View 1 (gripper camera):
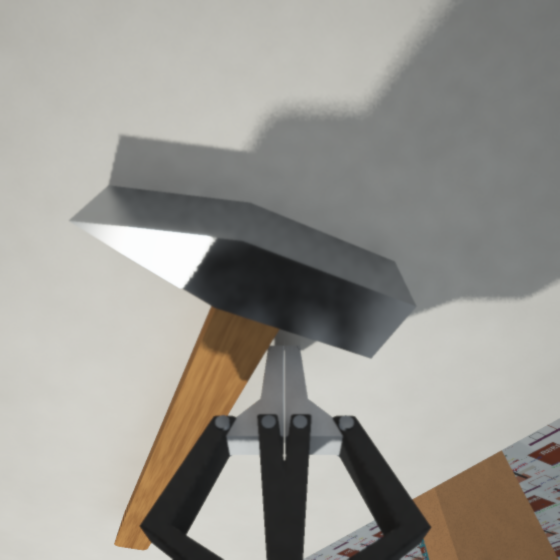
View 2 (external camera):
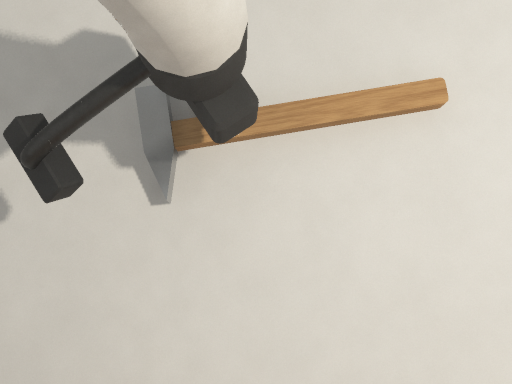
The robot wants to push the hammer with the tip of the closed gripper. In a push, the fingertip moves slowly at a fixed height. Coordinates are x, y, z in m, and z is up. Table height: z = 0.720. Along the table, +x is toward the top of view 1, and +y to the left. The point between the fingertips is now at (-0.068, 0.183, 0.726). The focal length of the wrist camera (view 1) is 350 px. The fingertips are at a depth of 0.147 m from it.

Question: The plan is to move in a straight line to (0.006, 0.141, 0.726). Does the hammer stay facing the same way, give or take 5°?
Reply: No
